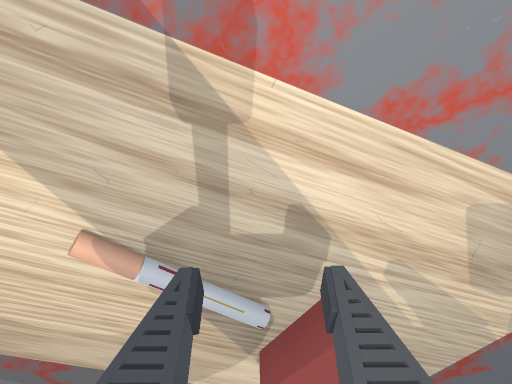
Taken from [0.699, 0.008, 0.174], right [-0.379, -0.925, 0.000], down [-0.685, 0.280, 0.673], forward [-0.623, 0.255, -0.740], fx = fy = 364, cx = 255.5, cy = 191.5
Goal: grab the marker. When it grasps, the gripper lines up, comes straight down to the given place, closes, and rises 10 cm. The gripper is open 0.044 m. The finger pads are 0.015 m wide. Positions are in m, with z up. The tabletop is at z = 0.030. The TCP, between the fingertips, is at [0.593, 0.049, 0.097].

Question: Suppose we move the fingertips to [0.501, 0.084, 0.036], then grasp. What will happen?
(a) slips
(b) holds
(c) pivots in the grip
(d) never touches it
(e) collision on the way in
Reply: e

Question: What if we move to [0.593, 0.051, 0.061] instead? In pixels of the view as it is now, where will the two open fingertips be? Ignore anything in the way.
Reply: [207, 211] and [307, 210]

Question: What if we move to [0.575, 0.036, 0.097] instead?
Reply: [252, 296] and [366, 295]

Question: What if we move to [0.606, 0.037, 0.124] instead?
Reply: [207, 327] and [363, 325]

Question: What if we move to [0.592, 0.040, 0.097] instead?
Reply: [225, 276] and [346, 274]

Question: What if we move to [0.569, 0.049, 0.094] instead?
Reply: [230, 304] and [336, 303]

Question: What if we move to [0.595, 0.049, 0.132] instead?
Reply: [185, 380] and [336, 379]

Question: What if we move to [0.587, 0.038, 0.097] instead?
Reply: [237, 282] and [356, 280]

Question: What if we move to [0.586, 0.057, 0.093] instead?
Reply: [193, 286] and [305, 285]
